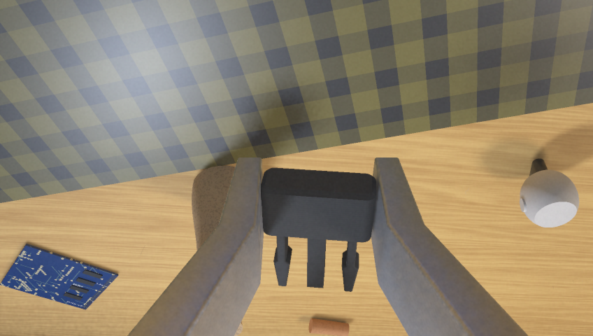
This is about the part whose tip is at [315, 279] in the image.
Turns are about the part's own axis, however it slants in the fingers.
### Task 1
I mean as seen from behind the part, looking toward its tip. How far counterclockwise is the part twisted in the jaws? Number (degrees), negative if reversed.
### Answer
-6.0
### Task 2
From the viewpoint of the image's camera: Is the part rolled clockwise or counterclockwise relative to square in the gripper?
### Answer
clockwise
